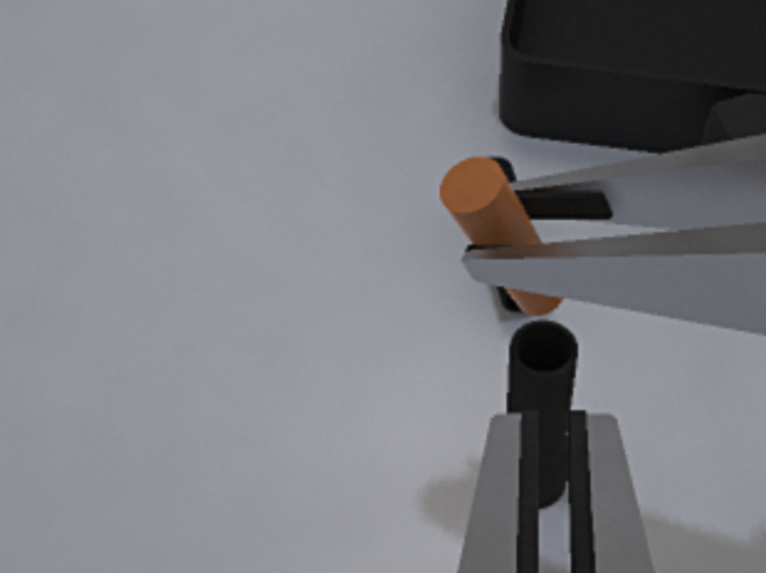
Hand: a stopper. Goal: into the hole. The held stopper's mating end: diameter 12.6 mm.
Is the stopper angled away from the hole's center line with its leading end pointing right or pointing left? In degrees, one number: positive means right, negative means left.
21
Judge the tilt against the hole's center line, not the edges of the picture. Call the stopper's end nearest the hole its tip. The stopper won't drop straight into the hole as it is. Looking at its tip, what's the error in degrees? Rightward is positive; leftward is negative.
+21°
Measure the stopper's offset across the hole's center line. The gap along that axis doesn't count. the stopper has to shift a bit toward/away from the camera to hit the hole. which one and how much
toward, 1.4 mm
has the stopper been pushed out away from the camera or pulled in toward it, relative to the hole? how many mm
pushed out away from the camera, 1.4 mm
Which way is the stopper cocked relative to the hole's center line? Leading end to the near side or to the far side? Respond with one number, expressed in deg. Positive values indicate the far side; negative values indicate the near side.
4
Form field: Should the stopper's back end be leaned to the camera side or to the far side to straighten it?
The back end should be leaned 4° to the far side.
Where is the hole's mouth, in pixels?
[544, 348]
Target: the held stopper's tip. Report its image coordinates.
[541, 294]
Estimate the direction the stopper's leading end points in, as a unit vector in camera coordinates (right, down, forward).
[0.32, 0.44, 0.84]
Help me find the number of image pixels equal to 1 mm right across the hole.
4.2
